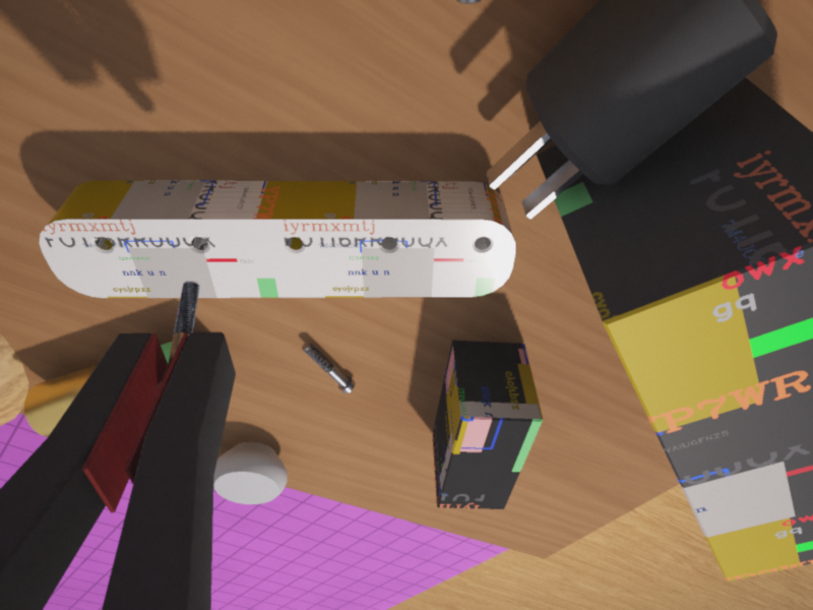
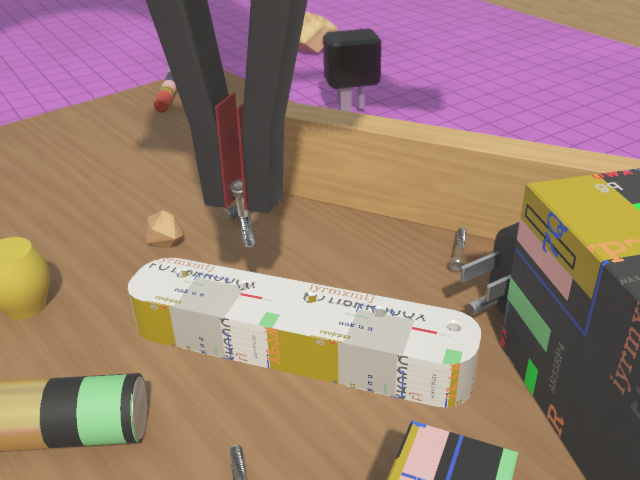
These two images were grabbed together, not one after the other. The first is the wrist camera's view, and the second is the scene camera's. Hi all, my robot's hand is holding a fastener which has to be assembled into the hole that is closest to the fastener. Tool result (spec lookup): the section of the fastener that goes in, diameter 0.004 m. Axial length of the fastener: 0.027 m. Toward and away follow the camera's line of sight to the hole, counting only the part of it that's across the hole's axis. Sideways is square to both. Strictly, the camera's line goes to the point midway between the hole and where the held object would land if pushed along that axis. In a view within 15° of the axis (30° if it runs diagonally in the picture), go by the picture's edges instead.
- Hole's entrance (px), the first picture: [199, 244]
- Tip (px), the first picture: [191, 285]
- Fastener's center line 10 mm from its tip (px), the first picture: [185, 320]
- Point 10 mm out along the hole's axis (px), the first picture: [189, 268]
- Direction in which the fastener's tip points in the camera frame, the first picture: [-0.07, -0.83, 0.55]
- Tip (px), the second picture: [249, 243]
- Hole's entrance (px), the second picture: [244, 285]
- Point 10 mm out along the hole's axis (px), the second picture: [242, 262]
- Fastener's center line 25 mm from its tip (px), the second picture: [239, 190]
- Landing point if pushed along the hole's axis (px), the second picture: [253, 284]
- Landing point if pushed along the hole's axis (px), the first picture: [209, 240]
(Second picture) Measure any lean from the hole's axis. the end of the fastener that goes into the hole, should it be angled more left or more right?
left
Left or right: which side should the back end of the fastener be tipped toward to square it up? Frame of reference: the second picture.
Right
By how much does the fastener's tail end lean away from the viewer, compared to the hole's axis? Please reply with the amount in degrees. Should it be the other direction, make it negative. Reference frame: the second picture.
-13
